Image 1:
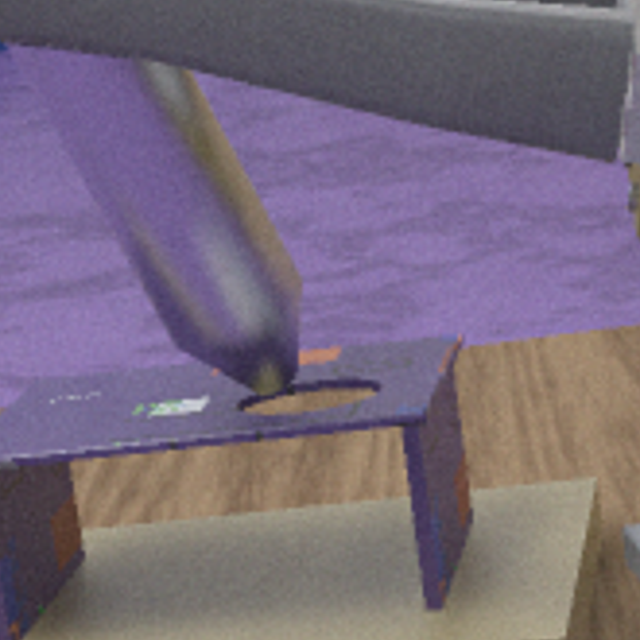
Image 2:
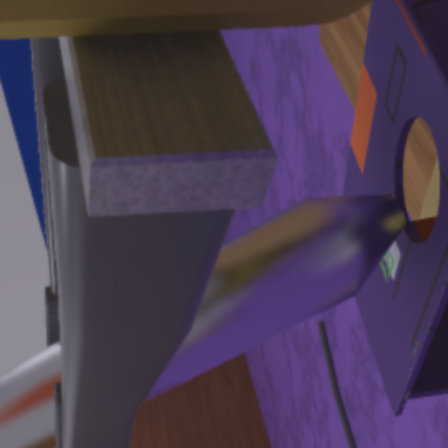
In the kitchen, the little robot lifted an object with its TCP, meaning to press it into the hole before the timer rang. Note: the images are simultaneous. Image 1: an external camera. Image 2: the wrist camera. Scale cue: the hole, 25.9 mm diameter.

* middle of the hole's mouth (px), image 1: (309, 396)
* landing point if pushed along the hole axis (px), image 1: (281, 401)
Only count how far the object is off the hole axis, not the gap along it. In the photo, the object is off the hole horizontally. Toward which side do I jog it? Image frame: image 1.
The right side
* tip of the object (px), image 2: (398, 209)
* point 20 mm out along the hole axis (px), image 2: (316, 202)
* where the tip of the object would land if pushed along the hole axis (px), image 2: (413, 206)
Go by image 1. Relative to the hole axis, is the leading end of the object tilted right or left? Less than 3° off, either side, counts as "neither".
right
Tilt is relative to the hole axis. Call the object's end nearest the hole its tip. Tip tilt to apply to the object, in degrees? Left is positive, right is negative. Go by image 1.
+20°
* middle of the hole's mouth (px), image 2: (415, 182)
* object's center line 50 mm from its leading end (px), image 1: (142, 135)
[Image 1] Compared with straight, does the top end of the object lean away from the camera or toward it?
toward
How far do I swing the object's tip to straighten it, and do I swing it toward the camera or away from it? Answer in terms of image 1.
6°, toward the camera
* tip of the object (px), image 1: (278, 384)
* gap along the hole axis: 3 mm
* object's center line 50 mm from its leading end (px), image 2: (192, 321)
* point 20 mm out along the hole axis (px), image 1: (293, 284)
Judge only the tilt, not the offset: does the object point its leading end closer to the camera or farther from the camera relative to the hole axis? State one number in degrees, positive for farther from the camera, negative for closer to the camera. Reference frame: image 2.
-7
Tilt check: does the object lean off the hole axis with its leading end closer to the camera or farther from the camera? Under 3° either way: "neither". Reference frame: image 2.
closer
